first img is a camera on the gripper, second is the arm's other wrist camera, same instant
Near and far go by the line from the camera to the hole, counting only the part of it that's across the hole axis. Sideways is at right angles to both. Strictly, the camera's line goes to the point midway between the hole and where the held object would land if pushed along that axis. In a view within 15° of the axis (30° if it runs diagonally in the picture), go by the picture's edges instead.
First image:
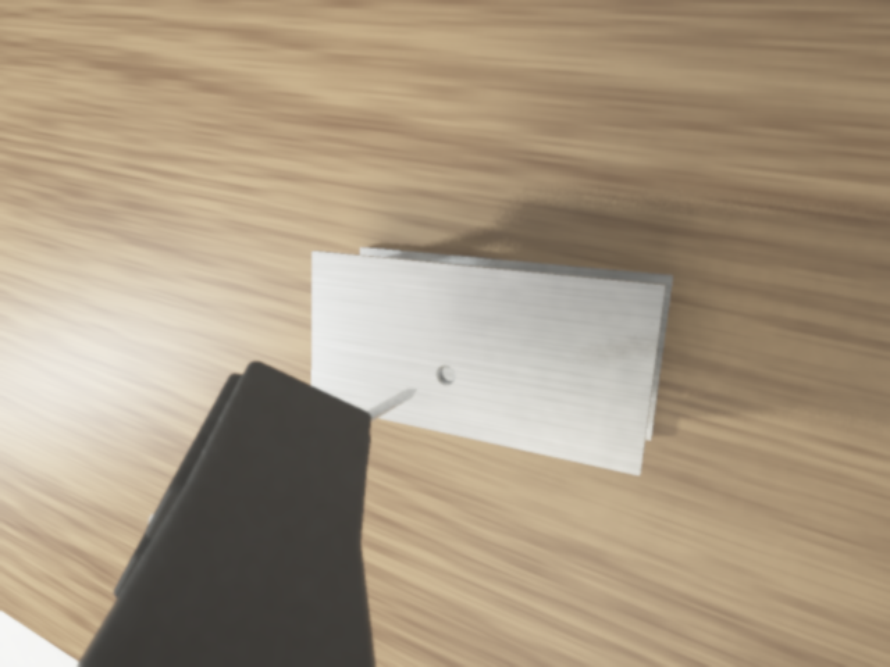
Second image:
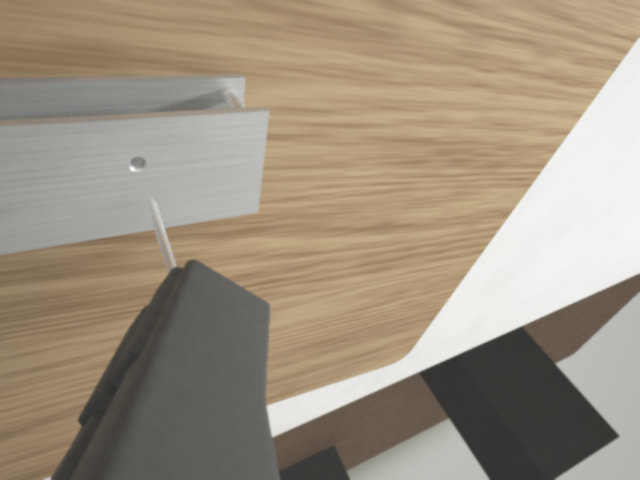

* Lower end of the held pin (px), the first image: (416, 389)
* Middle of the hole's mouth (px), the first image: (445, 375)
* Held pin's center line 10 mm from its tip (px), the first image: (393, 402)
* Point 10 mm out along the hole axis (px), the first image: (426, 386)
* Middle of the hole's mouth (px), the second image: (137, 164)
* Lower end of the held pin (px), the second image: (149, 196)
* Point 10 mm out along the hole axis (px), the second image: (144, 185)
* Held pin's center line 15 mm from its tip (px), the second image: (161, 234)
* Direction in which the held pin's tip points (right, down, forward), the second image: [-0.43, -0.68, 0.60]
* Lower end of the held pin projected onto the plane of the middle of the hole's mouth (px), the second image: (139, 165)
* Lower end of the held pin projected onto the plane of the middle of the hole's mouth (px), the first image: (444, 373)
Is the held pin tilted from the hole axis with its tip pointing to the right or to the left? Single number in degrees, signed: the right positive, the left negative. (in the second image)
0
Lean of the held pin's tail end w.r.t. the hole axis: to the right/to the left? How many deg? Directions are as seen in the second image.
0°
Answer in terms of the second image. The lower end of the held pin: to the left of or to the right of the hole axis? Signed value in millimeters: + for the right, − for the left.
0.4
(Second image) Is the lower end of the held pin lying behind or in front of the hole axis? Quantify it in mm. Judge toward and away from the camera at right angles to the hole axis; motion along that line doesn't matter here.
Behind, 0.4 mm
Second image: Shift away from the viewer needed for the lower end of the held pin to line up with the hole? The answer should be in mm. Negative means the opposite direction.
-0.4
